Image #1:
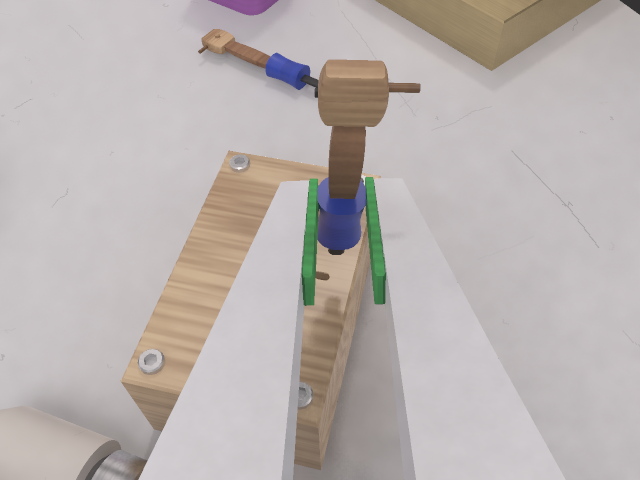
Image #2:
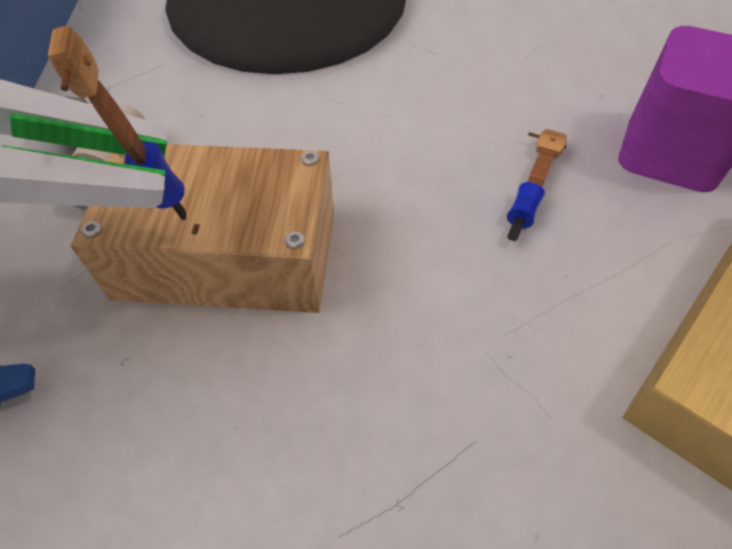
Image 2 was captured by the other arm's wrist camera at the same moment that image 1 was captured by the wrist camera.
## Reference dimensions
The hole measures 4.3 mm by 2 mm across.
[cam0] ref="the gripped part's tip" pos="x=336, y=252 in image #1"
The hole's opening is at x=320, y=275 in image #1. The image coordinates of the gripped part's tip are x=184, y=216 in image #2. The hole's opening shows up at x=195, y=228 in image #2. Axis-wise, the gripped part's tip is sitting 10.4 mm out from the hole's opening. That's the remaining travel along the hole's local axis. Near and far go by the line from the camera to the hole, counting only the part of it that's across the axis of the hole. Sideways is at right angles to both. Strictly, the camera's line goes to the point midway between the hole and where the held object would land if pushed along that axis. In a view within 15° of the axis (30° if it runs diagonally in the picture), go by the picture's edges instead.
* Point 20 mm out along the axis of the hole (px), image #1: x=319, y=226
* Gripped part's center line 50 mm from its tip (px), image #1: x=351, y=111
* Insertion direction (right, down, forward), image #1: [0.02, 0.60, 0.80]
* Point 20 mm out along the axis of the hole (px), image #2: x=176, y=183
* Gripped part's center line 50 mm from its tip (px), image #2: x=86, y=78
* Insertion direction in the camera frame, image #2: [0.02, 0.56, 0.83]
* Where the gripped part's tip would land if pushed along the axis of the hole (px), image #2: x=193, y=238
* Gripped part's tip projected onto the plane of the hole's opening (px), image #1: x=336, y=276
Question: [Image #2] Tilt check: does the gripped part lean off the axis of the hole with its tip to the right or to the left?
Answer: Right
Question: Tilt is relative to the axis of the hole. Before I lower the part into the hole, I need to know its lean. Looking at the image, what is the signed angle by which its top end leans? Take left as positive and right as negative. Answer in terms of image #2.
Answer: 8.9°
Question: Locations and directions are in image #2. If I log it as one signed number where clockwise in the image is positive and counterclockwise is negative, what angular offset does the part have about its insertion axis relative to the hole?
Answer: -13.5°
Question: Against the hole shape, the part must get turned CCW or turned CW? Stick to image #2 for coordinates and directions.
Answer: CW
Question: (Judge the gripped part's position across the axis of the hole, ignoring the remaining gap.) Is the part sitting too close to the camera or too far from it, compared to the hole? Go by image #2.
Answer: Too close
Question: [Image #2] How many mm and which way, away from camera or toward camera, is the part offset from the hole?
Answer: 3.5 mm toward the camera.
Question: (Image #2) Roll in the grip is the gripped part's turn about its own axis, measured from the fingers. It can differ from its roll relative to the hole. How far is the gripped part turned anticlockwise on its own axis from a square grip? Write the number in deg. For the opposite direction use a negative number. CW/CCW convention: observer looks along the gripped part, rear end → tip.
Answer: -0.5
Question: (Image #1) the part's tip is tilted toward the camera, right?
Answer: no
